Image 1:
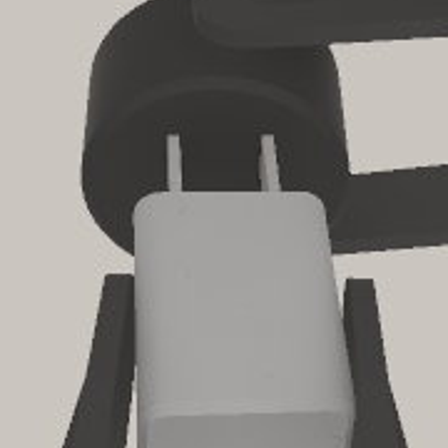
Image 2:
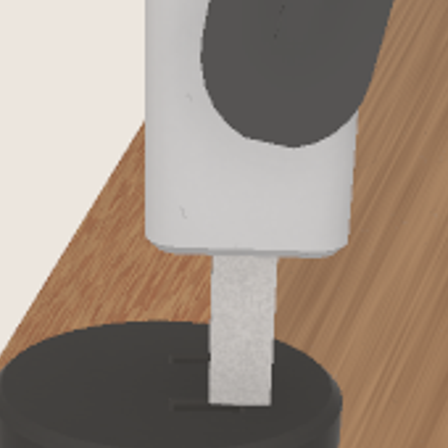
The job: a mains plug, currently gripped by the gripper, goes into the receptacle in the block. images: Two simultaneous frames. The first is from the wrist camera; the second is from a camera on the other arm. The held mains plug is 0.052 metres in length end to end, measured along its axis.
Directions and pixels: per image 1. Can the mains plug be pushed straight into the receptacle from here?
No. Swing the mains plug's rear end 3° left, pivoting on its tip. Shift the mains plug 3.6 mm away from the camera. Then guide it straight in.
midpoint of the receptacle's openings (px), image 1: (220, 168)
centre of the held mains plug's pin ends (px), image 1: (219, 151)
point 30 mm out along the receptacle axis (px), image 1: (222, 328)
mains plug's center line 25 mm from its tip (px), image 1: (231, 283)
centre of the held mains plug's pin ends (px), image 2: (238, 377)
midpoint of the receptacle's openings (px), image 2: (205, 381)
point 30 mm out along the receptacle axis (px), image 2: (214, 100)
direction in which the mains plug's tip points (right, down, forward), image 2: [-0.04, 0.87, 0.49]
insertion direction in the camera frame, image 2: [-0.04, 0.89, 0.45]
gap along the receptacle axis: 0.5 mm
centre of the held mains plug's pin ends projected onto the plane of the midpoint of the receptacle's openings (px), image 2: (238, 381)
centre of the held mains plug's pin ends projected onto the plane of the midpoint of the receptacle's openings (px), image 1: (219, 149)
